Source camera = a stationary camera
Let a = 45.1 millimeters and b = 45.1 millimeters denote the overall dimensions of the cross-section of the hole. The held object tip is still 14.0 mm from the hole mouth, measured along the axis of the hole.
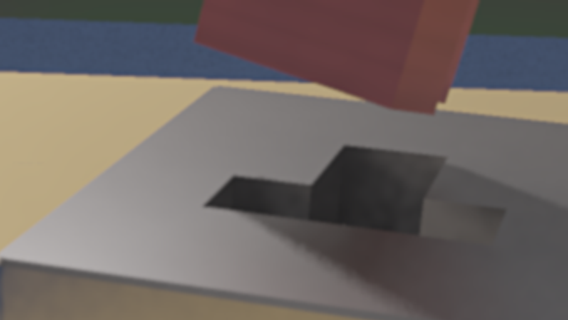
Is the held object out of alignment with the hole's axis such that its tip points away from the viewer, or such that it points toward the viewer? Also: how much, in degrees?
9 degrees toward
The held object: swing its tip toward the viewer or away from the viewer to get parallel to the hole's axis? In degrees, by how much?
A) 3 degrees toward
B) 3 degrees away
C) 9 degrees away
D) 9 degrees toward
C
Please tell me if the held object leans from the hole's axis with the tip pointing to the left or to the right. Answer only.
left
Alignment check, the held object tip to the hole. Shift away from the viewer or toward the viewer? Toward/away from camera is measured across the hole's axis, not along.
toward
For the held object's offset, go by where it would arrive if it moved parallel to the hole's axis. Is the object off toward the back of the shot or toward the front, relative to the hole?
Toward the back
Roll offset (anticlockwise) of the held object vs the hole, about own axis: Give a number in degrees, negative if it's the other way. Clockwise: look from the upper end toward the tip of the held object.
-24
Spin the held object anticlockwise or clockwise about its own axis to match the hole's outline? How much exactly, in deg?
24 degrees anticlockwise
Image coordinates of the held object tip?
x=354, y=84
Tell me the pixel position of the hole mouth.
x=371, y=185
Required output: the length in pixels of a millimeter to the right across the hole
6.1
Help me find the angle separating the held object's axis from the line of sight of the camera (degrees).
86
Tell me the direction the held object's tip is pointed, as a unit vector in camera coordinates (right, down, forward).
[-0.25, 0.91, 0.34]
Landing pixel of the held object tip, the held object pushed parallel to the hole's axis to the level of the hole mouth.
x=347, y=167
